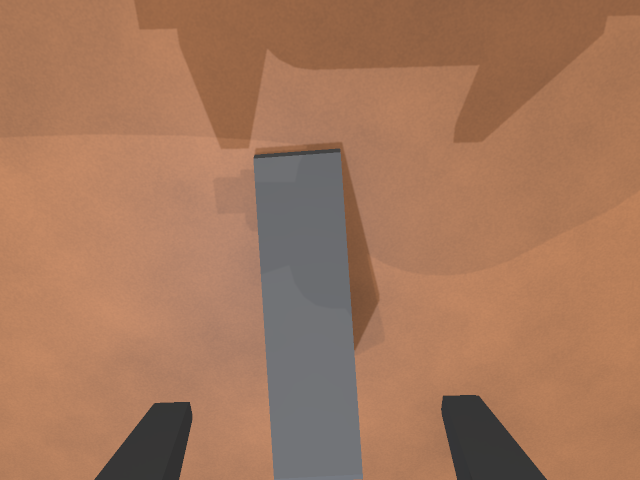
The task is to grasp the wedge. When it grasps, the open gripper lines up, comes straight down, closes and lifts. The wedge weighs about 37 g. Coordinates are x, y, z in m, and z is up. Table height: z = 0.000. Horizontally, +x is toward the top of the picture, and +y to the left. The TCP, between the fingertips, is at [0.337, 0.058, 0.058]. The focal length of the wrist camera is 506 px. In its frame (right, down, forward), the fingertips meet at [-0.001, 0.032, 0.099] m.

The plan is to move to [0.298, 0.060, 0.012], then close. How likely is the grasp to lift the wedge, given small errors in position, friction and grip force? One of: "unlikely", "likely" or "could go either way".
likely

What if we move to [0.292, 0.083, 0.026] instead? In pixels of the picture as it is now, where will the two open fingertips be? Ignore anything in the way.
[148, 430] and [314, 426]

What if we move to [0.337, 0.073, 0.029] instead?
[154, 317] and [354, 312]

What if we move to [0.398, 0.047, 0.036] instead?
[239, 60] and [520, 52]
